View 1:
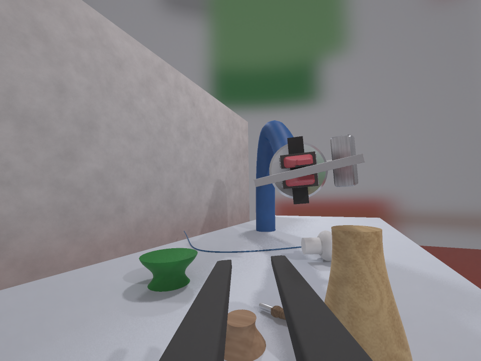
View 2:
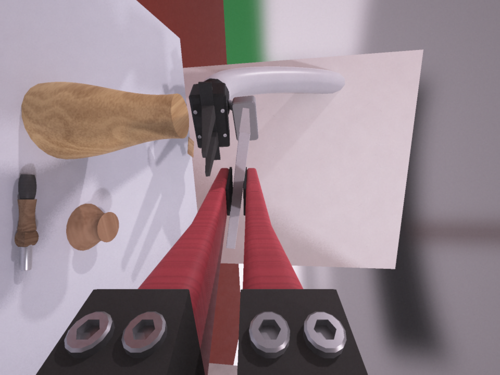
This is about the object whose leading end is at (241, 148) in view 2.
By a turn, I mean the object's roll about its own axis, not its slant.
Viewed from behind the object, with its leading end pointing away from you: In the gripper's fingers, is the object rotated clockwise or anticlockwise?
Clockwise
